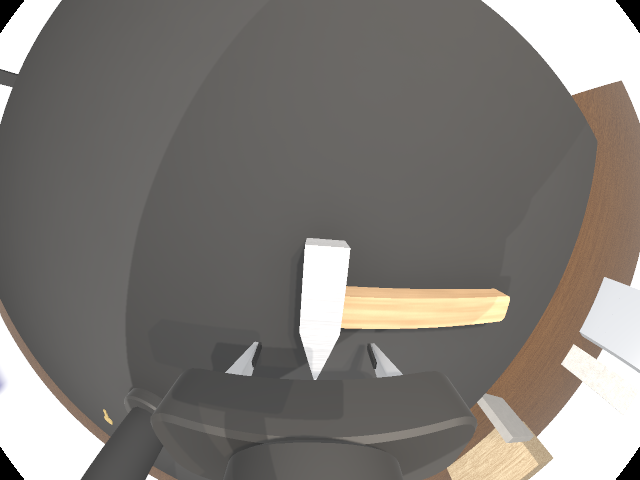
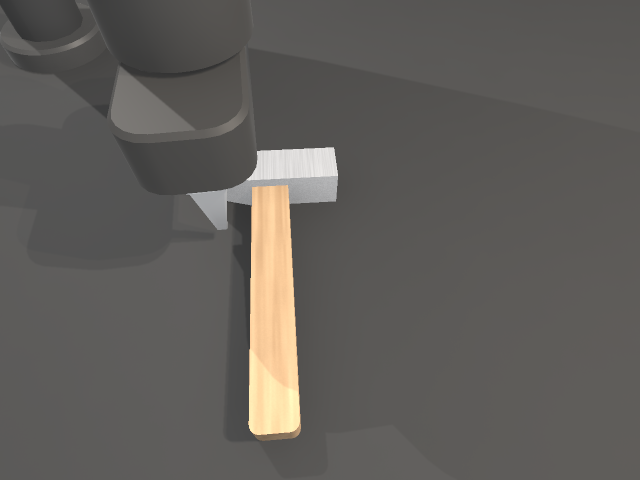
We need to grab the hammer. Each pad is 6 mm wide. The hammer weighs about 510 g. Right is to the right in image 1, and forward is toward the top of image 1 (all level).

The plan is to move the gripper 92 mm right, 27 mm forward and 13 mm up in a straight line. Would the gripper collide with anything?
Yes
